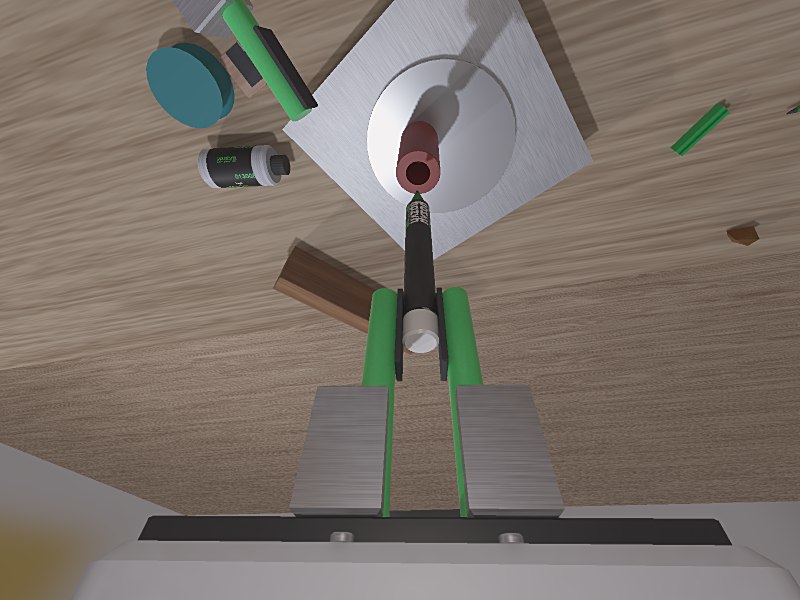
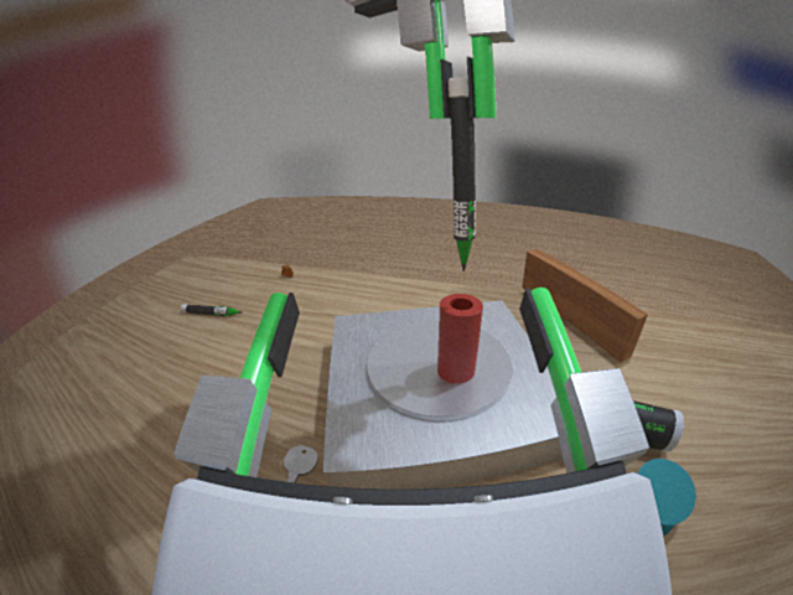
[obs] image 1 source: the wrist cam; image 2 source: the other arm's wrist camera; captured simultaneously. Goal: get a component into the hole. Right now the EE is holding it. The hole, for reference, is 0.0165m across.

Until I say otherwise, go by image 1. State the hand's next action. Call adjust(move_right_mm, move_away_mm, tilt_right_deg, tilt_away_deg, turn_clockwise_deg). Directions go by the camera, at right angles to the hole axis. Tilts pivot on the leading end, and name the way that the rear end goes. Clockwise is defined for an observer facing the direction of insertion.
adjust(0.0, -0.7, -2, 0, 0)
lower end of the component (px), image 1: (417, 191)
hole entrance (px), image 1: (418, 173)
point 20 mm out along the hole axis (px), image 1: (417, 187)
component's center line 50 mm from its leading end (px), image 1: (418, 236)
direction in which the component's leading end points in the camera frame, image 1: [0.01, -0.69, 0.72]
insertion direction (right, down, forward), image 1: [0.04, -0.69, 0.72]
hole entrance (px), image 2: (461, 304)
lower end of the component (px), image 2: (463, 270)
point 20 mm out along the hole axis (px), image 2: (463, 277)
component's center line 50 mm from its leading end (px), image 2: (464, 194)
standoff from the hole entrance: 24.5 mm
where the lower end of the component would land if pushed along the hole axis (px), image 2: (461, 303)
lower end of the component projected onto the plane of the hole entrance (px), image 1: (418, 174)

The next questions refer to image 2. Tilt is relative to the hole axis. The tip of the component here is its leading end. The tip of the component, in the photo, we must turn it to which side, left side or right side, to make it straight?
left

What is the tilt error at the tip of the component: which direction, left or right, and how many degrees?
Right, 1.6°
